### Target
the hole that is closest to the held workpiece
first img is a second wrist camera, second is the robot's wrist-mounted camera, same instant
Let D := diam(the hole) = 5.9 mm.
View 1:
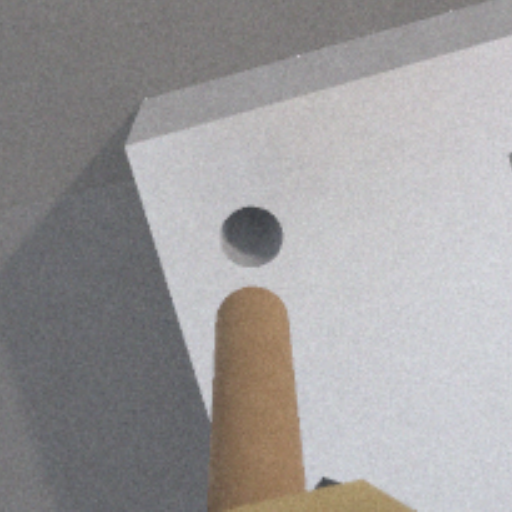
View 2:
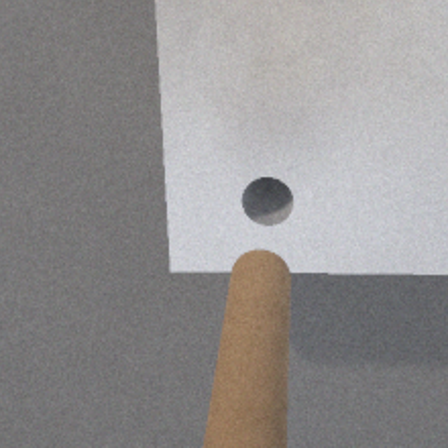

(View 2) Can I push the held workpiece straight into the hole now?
Yes. It's lined up and straight, so guide it straight in.
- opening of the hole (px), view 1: [251, 237]
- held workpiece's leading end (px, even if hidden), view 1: [252, 318]
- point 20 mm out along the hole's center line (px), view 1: [251, 348]
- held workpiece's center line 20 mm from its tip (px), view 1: [257, 484]
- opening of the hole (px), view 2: [267, 201]
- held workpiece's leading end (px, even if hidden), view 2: [261, 274]
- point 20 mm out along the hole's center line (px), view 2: [258, 302]
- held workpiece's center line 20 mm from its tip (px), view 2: [247, 421]
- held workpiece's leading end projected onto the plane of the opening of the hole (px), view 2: [267, 201]
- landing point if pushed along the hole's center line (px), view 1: [252, 237]
